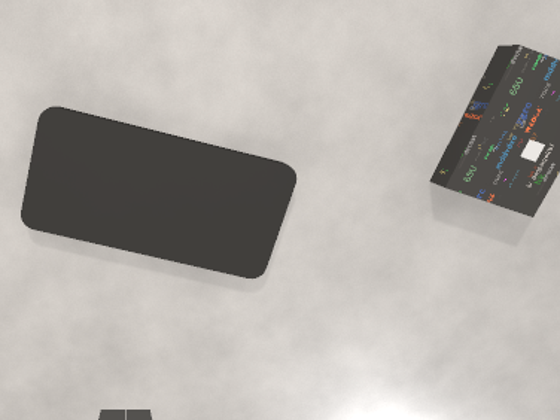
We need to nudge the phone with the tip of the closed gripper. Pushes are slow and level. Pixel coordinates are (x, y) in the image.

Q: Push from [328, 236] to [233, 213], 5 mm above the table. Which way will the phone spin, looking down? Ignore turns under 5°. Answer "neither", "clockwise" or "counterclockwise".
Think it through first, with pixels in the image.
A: In the image, it goes mostly left.
The center of mass is at [157, 195].
The push's line passes through the center of mass.
Pushing left, through the center of mass, slides it with almost no turn.
Answer: neither
